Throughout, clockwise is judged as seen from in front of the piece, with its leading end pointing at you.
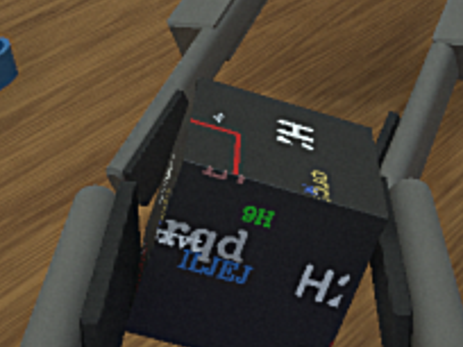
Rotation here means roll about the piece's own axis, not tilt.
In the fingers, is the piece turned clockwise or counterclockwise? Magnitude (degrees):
20° counterclockwise

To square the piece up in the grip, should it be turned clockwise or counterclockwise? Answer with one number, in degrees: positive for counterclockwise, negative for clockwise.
-20

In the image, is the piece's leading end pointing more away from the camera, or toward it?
Away
